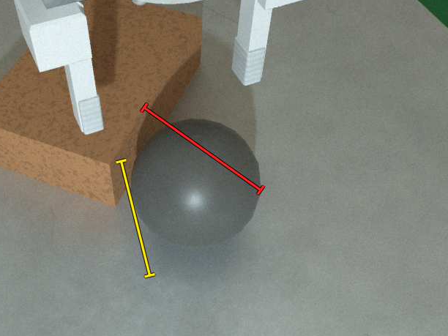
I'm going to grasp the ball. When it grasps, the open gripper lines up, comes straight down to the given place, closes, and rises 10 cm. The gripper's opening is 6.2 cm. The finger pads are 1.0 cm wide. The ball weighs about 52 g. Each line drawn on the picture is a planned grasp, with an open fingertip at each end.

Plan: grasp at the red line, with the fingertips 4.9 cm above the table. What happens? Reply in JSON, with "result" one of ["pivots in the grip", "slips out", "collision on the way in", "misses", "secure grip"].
{"result": "slips out"}
